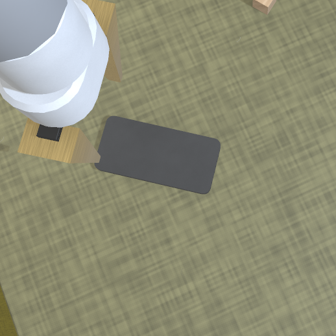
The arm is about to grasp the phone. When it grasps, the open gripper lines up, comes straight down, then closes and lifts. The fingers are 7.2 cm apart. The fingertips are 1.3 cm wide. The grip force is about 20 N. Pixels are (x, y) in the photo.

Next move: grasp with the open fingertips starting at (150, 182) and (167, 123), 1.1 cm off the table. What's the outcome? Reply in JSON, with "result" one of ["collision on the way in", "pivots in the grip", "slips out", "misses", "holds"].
{"result": "misses"}
